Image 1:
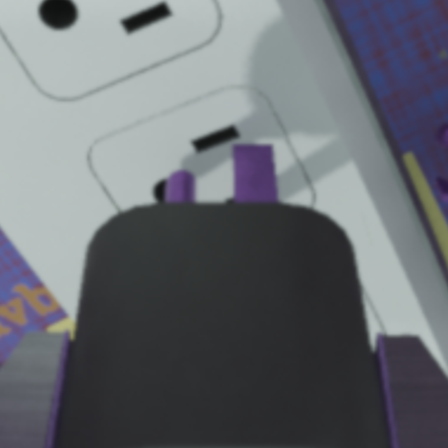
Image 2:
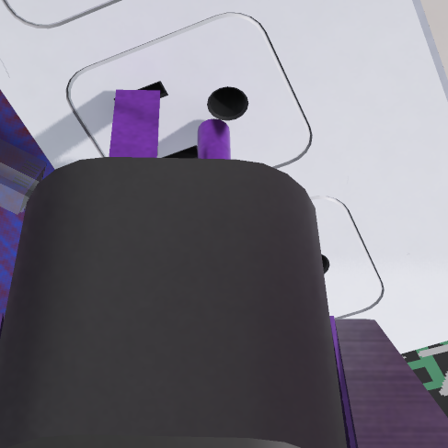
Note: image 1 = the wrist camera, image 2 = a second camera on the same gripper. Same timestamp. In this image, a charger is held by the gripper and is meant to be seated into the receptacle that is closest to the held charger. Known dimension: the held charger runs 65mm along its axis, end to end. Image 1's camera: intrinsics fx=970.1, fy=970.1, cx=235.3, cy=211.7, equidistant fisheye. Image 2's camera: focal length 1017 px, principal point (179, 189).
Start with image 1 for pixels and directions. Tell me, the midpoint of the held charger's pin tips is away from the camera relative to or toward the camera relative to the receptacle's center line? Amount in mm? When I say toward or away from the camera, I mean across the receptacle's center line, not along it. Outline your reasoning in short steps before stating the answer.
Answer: Image 1: leading end at (219, 180), receptacle at (203, 180)
Image 2: leading end at (173, 128), receptacle at (191, 117)
Let g be the gap along the axis, d the offset away from image 1's camera, and s the offset to the right in image 1
s ≈ 2.5 mm
In image 1 it looks -0.1 mm out along the axis: 0.59 g + 0.8 d - 0.01 s = -0.1
In image 2 it looks 1.7 mm out along the axis: 0.58 g - 0.81 d - 0.04 s = 1.7
Solving: g = 1.5 mm, d = -1.2 mm
Answer: toward, 1.2 mm

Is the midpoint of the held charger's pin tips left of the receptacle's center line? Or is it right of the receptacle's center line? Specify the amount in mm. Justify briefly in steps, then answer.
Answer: Leading end at (219, 180), receptacle at (203, 180)
Gap along the axis ≈ 1.4 mm
Pushed straight in, it lands at (219, 174)
Its miss has a component of 15.9 px right
Scale that way ≈ 6.29 px/mm
Offset = 15.9 / 6.29 = 2.5 mm
Answer: right, 2.5 mm

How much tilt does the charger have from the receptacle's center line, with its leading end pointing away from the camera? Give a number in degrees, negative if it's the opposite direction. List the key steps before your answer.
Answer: If it were straight, the charger would be seen about 36° from end-on
It's seen about 35° from end-on
Its rear end leans 36 - 35 = 1° toward the camera, so its leading end points away from the camera
Answer: 1

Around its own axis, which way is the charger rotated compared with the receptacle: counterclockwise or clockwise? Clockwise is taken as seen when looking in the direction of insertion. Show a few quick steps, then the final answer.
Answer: Across its leading end, its midline runs from (167, 180) to (271, 180)
Matched to the receptacle, that would run from (172, 198) to (266, 161)
So it's rolled about 25° clockwise
Answer: clockwise

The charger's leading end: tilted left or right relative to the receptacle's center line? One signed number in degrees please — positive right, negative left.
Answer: -1

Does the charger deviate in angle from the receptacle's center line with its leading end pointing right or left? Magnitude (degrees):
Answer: left, 1°
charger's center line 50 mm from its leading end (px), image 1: (222, 425)
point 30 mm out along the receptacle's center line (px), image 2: (192, 256)
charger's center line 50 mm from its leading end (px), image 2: (165, 403)
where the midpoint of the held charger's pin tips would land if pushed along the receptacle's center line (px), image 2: (173, 123)
